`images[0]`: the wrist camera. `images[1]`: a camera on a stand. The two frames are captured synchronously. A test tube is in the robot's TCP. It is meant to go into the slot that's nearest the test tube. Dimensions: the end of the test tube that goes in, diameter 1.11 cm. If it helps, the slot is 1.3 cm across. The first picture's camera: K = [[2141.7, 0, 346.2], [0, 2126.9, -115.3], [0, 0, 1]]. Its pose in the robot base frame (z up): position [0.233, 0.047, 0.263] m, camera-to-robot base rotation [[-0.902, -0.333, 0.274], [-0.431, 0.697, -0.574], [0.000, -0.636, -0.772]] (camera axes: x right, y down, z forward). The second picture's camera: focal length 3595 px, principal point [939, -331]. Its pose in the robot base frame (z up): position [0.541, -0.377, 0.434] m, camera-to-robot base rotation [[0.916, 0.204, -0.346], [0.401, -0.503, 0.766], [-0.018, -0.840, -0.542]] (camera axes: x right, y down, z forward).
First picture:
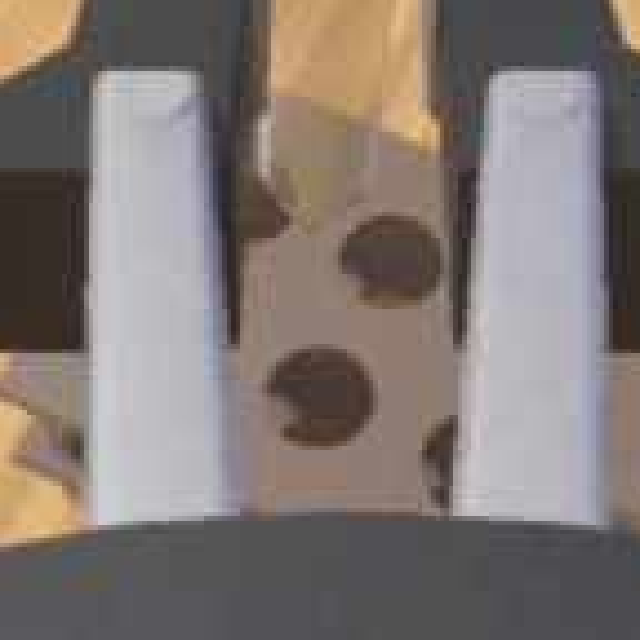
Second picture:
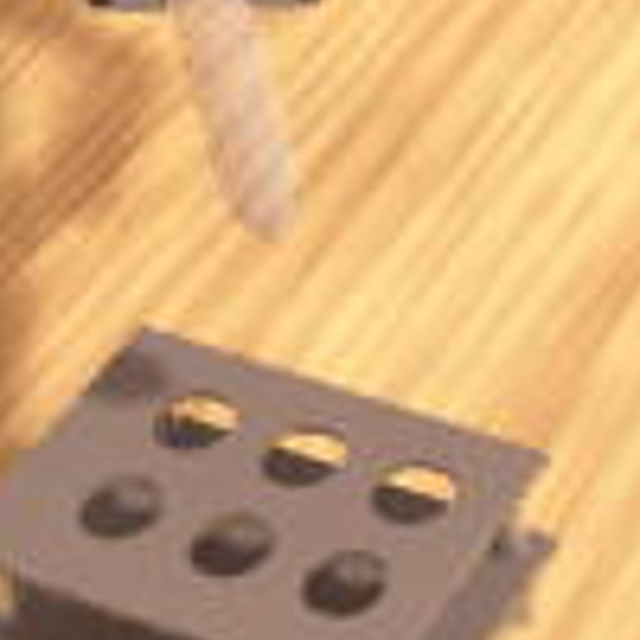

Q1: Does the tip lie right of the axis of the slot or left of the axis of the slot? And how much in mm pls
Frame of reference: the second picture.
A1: Right, 0.7 mm

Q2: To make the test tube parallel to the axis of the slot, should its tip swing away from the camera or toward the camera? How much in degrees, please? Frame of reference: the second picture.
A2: Toward, 1°

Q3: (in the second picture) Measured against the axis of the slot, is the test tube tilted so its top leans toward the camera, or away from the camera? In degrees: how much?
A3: Toward, 1°

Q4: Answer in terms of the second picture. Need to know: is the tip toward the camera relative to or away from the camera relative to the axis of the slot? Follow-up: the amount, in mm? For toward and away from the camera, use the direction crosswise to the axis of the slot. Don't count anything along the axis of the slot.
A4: Away, 1.6 mm
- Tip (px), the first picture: [311, 221]
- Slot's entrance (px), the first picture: [319, 396]
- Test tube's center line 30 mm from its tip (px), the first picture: [329, 39]
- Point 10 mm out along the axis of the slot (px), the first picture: [318, 356]
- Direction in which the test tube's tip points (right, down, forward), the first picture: [-0.07, 0.67, 0.74]
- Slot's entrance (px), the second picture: [301, 456]
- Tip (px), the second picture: [272, 240]
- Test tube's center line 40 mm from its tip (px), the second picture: [219, 36]
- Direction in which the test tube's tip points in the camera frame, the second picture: [0.08, 0.81, 0.58]
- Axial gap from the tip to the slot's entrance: 42.7 mm
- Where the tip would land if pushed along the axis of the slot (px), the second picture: [305, 448]
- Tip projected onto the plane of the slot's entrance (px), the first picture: [316, 410]

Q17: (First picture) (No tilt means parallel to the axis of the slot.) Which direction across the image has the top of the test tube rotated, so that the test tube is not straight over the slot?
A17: Right

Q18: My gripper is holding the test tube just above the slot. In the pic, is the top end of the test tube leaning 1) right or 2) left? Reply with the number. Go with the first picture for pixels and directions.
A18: 1
